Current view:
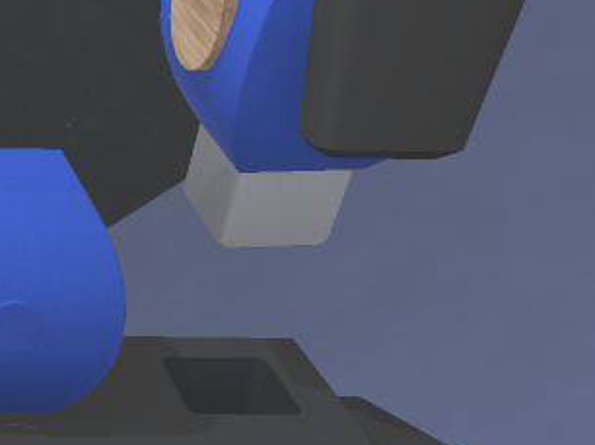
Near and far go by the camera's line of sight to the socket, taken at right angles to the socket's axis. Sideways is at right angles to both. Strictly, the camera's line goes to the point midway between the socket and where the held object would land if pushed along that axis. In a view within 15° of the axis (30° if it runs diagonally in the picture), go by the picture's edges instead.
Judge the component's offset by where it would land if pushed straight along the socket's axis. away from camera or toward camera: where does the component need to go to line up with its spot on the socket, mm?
toward camera, 5.3 mm
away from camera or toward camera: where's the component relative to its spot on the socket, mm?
away from camera, 5.3 mm
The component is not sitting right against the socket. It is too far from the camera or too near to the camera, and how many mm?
Too far from the camera, by 5.3 mm.
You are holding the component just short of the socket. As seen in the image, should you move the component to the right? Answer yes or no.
Yes
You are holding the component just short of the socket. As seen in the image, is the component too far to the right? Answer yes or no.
No
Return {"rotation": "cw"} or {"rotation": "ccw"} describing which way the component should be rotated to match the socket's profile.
{"rotation": "cw"}
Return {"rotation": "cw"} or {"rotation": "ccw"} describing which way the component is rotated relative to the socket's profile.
{"rotation": "ccw"}
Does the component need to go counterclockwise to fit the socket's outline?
No
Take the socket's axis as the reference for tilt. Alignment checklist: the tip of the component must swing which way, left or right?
right
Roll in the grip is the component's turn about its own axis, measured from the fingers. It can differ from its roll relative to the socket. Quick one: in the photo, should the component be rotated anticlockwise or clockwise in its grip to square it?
It should be rotated clockwise in its grip.
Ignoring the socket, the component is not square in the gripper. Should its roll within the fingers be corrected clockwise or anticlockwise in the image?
Clockwise
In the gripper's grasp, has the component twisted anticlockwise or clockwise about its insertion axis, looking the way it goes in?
Anticlockwise
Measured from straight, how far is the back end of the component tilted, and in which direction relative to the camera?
9°, toward the camera
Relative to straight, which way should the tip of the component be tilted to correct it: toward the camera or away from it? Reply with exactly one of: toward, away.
toward
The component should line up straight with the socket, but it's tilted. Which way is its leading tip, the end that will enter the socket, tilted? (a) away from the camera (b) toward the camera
a
